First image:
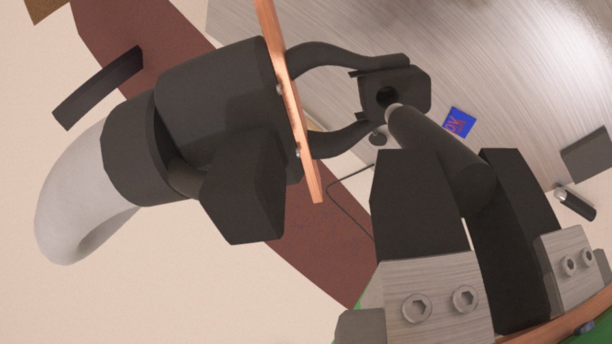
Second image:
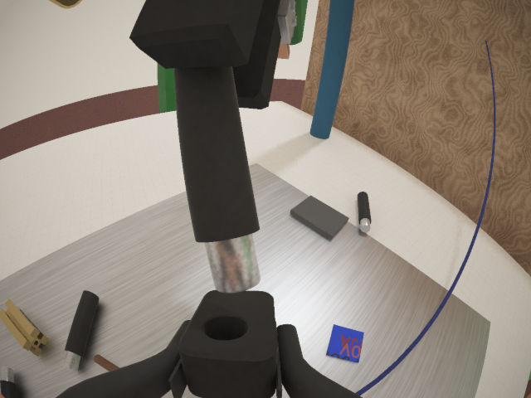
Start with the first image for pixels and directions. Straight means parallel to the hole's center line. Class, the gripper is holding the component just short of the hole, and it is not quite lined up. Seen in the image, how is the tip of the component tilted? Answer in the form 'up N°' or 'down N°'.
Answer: down 10°

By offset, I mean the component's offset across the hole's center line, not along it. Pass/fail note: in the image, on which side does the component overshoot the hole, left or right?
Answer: Right

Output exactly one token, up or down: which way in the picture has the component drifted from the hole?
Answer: down

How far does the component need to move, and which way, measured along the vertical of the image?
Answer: 3.4 mm toward the top

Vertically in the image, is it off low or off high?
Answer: Low
